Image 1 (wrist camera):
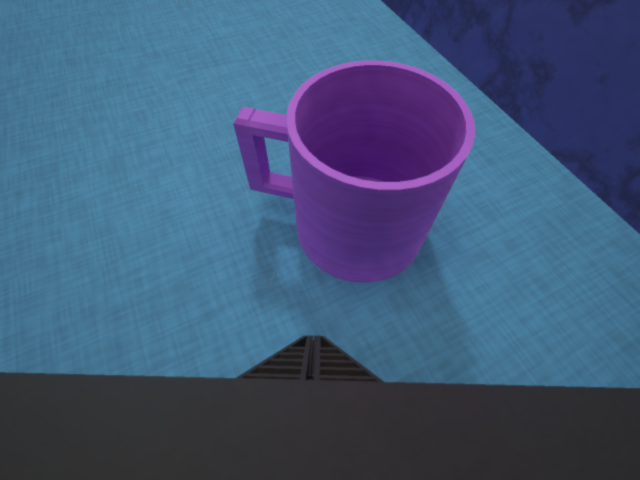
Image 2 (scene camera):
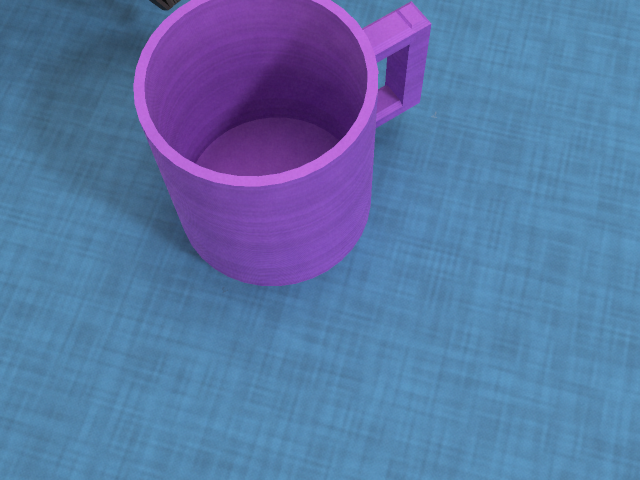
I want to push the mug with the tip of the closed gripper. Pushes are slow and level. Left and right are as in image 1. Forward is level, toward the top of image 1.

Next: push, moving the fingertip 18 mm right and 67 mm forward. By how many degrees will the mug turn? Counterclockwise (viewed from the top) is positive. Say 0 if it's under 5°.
0

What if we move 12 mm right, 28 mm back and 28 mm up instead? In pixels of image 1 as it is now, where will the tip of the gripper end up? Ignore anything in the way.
[348, 407]
